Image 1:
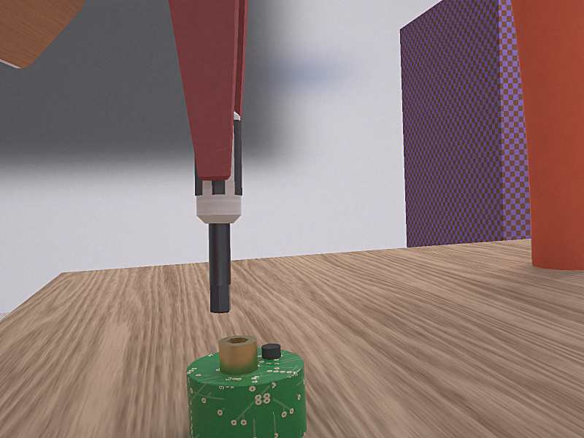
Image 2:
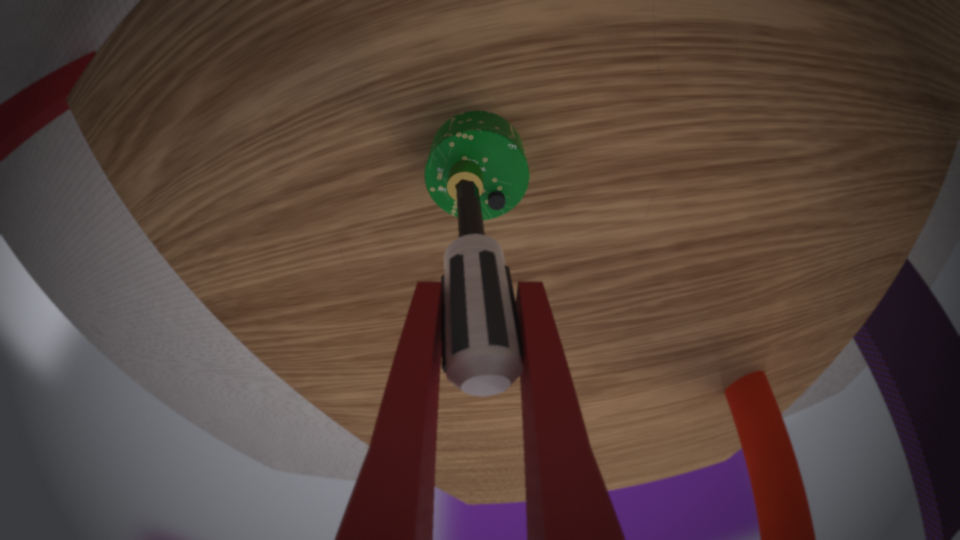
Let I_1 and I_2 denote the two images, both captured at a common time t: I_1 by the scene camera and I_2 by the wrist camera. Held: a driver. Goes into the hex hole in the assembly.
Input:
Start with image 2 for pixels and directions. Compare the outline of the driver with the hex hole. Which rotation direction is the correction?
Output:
Clockwise
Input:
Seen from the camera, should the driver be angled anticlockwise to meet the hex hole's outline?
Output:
No
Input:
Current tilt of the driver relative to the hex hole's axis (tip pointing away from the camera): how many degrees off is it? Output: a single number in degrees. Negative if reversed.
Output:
-1
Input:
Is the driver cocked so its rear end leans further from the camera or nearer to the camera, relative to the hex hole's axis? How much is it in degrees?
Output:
Further, 1 degree
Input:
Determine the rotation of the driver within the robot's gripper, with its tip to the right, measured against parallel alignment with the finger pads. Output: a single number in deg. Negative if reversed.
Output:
-4
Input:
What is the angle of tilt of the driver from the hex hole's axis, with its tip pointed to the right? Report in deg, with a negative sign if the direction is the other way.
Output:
-4
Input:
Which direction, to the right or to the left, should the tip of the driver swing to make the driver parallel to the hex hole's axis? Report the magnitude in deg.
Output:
Right, 4 degrees
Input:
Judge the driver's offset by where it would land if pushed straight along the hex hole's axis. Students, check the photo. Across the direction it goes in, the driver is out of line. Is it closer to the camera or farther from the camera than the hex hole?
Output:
Closer
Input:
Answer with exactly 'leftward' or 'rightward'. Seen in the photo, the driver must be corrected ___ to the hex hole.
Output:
leftward
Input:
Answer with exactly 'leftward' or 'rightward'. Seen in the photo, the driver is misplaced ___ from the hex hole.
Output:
rightward
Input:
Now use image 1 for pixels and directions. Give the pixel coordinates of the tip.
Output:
(220, 312)
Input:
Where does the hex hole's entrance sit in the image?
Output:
(237, 340)
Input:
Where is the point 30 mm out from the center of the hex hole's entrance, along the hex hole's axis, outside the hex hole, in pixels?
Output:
(233, 258)
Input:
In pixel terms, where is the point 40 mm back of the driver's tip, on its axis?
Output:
(218, 202)
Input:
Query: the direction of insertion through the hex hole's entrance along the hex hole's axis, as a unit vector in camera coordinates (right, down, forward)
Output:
[0.04, 1.00, 0.06]
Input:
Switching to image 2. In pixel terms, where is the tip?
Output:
(467, 188)
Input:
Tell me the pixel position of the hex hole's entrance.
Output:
(465, 187)
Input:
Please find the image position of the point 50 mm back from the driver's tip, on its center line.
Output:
(477, 297)
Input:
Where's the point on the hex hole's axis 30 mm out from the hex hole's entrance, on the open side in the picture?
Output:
(461, 236)
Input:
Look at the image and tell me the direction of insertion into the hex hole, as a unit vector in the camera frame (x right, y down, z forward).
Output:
[0.00, -0.69, 0.72]
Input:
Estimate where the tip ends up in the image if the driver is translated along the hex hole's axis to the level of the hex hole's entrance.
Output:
(468, 174)
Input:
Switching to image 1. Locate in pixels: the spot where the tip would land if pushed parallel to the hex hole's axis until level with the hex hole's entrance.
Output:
(222, 340)
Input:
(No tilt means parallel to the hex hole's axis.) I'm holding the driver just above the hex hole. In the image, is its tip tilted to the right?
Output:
No
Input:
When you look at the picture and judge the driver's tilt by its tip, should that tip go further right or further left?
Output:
The tip should go further right.
